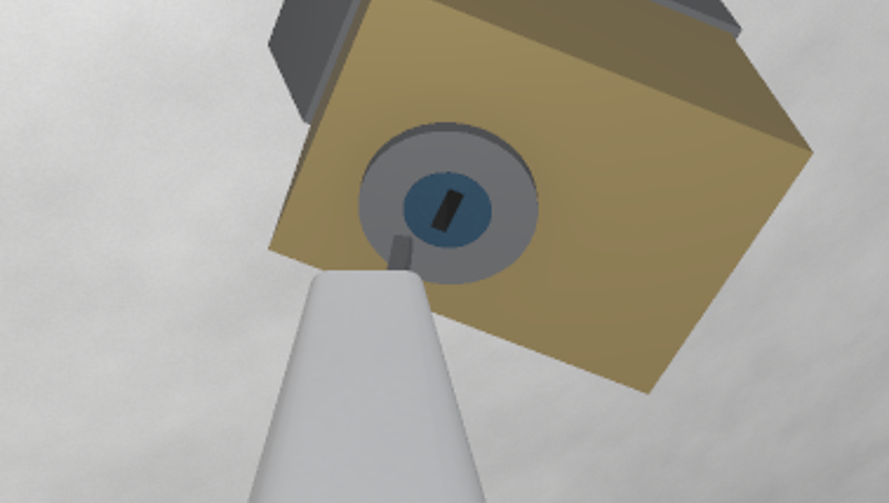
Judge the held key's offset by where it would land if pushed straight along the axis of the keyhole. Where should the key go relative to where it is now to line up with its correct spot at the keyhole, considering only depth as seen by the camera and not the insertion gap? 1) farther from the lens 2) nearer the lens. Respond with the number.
1

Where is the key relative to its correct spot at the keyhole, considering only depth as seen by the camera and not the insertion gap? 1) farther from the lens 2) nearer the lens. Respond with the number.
2

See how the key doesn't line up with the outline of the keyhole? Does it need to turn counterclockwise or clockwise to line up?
clockwise

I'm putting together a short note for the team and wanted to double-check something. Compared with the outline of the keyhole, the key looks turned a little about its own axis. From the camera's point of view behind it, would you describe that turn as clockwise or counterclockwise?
Counterclockwise

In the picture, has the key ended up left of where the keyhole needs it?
Yes

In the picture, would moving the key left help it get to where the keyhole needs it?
No

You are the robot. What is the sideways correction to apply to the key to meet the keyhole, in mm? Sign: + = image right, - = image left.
+5.5 mm
